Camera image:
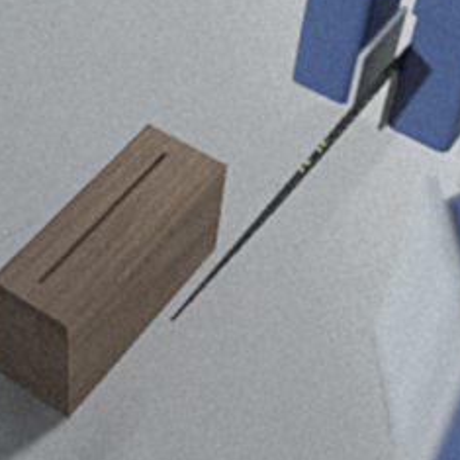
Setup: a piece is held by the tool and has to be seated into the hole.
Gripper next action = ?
Tilt the piece's tail end 22° left, pivoting on its bottom. Shift the piece 31.3 mm left and 16.1 mm to the far side. Then slide it straight in.
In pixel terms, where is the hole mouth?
[105, 214]
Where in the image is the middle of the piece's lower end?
[228, 258]
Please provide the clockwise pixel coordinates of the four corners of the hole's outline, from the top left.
[161, 153], [165, 155], [43, 281], [39, 278]
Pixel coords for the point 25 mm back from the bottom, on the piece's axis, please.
[279, 199]
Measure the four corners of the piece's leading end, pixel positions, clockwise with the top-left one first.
[275, 205], [278, 208], [175, 319], [172, 316]
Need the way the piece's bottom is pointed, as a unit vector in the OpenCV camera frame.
[-0.41, 0.59, 0.69]
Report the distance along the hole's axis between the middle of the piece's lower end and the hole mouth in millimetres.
6.6 mm
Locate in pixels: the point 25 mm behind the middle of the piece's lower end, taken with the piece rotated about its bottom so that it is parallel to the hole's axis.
[239, 190]
